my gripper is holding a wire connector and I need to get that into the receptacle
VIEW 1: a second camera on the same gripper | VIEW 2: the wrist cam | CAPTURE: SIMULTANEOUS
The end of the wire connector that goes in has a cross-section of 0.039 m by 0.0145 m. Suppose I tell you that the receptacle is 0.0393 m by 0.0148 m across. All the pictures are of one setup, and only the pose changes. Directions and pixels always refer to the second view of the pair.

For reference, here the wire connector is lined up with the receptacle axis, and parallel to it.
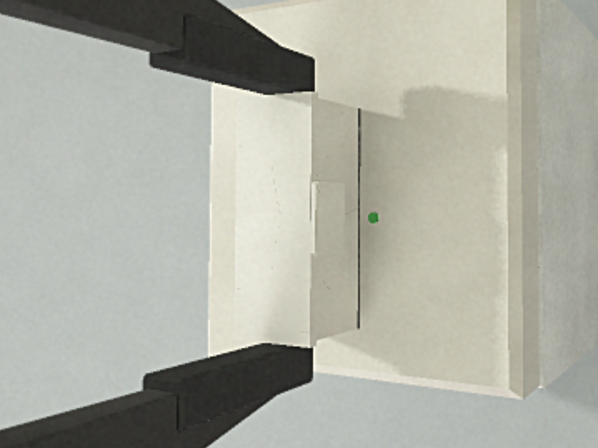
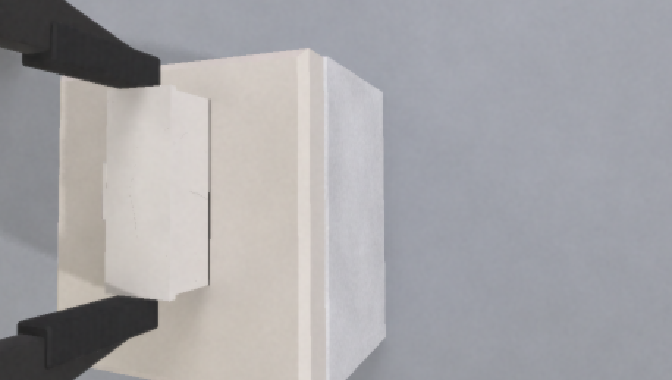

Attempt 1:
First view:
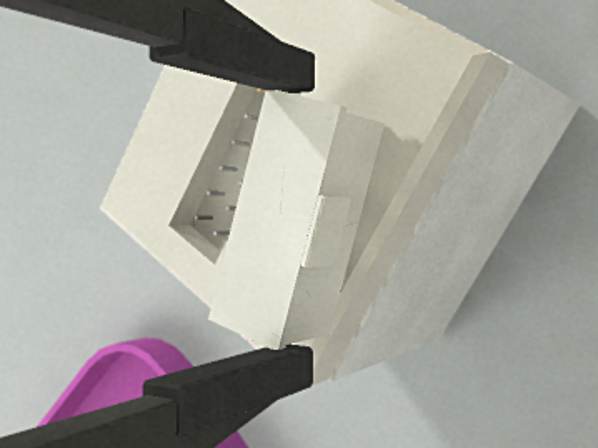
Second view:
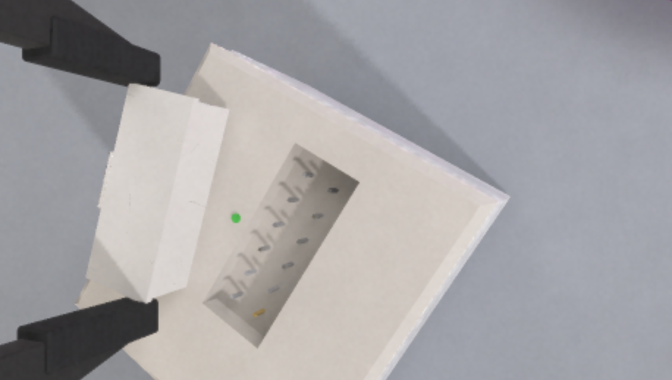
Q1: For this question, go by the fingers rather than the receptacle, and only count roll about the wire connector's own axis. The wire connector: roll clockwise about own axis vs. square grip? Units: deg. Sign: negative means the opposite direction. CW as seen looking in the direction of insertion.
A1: 16
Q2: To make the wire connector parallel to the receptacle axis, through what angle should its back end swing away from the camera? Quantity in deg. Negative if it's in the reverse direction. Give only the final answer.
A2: 0
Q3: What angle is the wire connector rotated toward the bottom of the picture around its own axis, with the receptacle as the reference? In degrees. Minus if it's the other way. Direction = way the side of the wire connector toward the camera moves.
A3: -16

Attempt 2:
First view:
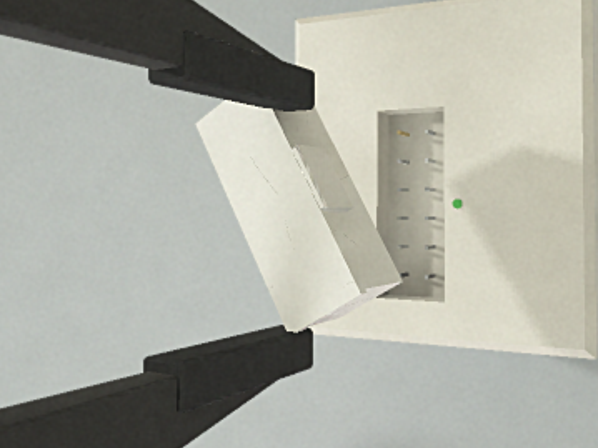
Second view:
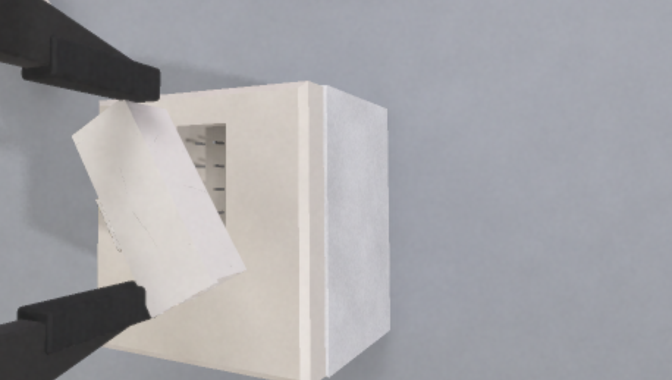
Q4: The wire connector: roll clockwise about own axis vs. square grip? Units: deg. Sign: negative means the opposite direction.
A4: -30
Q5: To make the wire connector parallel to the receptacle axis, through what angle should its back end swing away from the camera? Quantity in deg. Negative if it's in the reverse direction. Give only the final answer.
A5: 4
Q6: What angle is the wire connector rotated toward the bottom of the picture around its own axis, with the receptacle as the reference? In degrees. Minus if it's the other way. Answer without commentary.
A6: -30

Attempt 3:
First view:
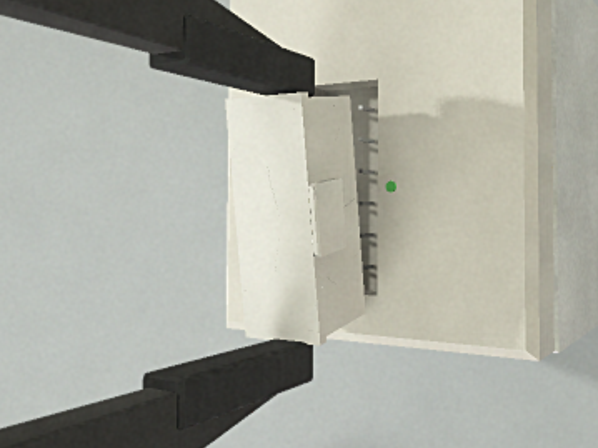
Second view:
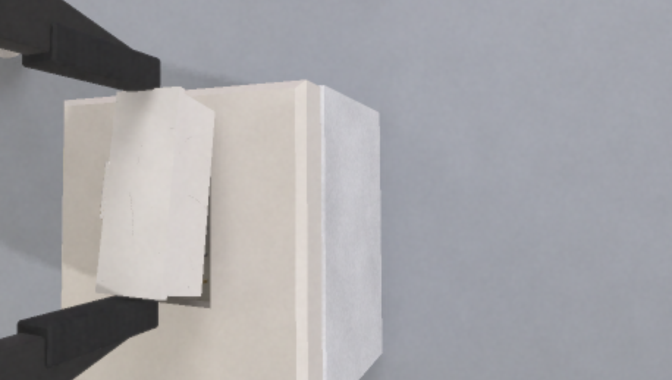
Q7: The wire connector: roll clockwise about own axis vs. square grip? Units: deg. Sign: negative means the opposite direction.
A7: 0
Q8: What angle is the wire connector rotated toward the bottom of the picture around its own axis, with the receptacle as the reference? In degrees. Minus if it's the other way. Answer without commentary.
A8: 0

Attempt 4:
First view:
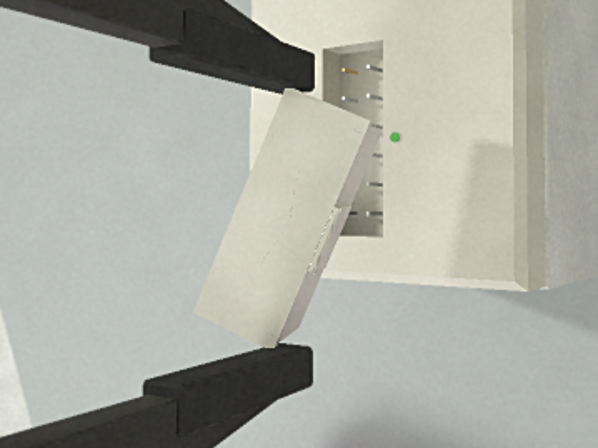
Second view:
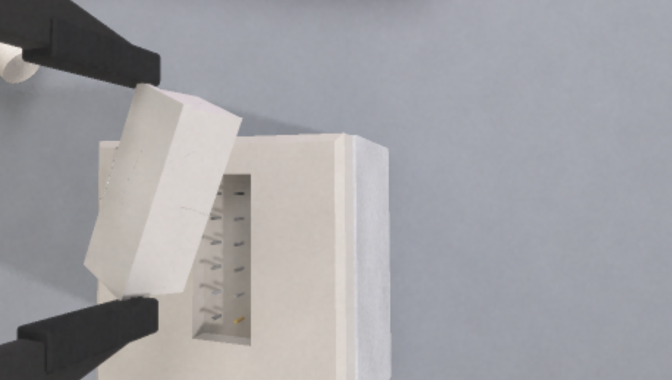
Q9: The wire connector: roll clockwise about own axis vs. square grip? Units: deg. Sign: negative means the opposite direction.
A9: 24
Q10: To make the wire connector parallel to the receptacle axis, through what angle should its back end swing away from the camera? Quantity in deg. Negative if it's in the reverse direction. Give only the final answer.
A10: -21
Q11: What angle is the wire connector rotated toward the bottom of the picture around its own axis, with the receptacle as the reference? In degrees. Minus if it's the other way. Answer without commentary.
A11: 24

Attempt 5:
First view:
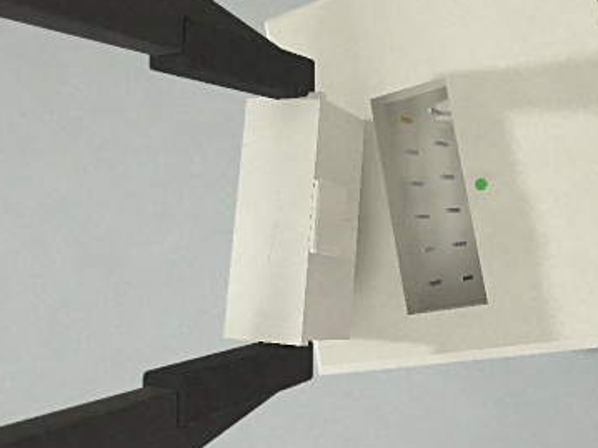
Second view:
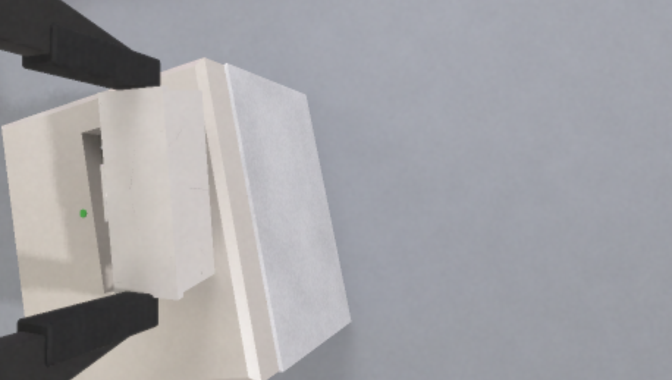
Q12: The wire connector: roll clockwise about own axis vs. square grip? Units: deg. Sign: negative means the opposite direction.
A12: 0
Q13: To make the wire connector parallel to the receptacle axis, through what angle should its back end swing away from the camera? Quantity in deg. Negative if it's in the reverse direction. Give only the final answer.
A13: 0
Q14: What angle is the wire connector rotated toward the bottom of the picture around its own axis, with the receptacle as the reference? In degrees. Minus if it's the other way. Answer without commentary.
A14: 11
